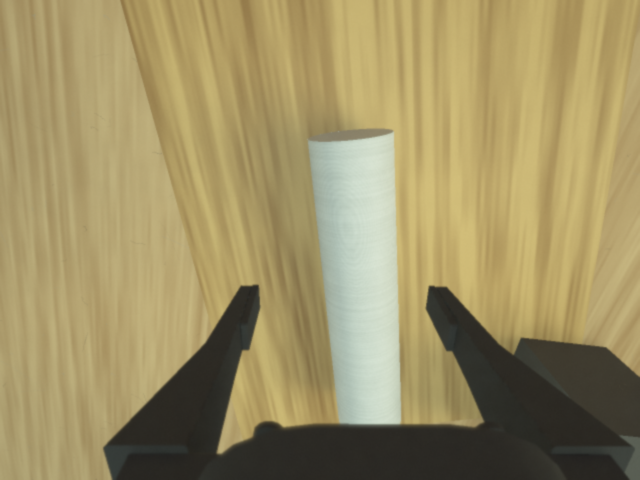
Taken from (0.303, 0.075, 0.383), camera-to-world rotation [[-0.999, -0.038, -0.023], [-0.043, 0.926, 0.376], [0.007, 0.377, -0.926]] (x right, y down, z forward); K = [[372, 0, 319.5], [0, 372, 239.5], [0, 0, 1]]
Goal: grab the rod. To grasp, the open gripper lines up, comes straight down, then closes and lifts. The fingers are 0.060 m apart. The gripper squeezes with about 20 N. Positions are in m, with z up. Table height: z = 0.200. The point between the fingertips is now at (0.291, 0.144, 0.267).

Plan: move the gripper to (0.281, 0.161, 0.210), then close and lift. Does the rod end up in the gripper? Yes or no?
Yes

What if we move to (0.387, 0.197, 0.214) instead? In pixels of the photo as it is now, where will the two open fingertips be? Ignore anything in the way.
(96, 324) and (208, 325)

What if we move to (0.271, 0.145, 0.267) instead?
(316, 301) and (481, 302)

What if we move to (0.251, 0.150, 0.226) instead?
(358, 264) and (485, 265)

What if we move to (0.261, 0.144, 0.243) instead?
(340, 269) and (482, 270)

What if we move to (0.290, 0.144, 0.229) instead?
(274, 252) and (406, 253)

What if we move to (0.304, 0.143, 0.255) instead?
(230, 278) and (385, 279)

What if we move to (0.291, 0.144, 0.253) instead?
(265, 277) and (417, 278)
